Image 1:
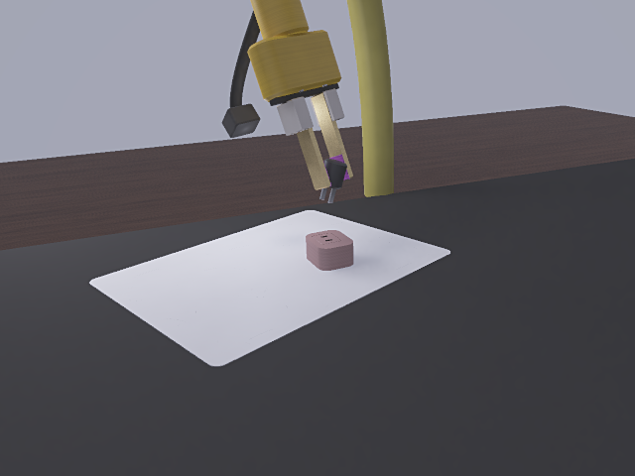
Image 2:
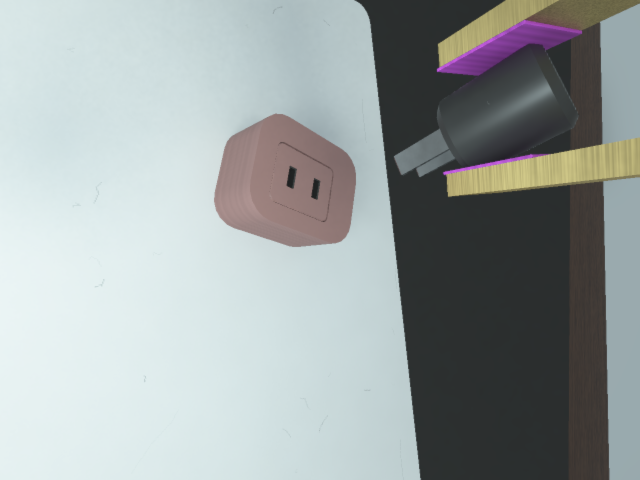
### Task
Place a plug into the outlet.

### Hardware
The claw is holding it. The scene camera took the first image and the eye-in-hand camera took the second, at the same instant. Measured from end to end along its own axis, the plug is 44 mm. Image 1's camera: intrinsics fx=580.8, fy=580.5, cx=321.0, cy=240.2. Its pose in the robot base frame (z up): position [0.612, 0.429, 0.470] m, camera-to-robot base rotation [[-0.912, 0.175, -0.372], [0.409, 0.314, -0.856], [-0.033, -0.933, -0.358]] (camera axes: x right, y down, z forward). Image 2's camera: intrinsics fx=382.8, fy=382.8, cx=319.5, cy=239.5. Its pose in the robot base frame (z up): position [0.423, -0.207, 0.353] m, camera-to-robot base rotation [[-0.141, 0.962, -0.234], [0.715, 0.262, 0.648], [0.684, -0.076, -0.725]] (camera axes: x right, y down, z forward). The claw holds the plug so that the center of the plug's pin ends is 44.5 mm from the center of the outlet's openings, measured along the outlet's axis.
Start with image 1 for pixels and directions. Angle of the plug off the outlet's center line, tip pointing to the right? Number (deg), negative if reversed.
-17

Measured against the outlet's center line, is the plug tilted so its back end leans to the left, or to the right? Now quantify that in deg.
17 degrees right

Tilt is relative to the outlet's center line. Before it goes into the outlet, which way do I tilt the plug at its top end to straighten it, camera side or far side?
Camera side

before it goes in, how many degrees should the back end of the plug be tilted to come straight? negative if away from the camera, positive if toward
+7°

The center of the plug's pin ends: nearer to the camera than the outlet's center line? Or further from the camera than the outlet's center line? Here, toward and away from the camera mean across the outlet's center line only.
Nearer

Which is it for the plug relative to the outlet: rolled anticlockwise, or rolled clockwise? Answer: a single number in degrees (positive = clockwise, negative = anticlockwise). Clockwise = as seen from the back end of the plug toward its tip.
-21
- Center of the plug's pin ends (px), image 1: [326, 201]
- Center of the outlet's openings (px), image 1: [326, 238]
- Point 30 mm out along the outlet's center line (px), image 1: [325, 212]
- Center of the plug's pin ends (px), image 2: [407, 167]
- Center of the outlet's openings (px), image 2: [304, 183]
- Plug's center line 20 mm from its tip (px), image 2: [467, 133]
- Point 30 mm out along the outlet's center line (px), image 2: [362, 166]
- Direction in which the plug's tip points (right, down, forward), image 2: [-0.70, 0.36, 0.61]
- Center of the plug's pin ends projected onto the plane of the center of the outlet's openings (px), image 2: [312, 191]
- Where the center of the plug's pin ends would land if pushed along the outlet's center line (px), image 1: [327, 240]

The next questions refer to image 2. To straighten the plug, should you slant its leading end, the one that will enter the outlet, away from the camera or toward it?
away

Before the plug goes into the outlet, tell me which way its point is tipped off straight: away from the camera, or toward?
Toward

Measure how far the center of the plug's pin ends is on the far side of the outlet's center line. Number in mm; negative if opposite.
+3

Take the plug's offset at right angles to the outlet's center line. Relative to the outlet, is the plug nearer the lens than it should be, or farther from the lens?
Farther
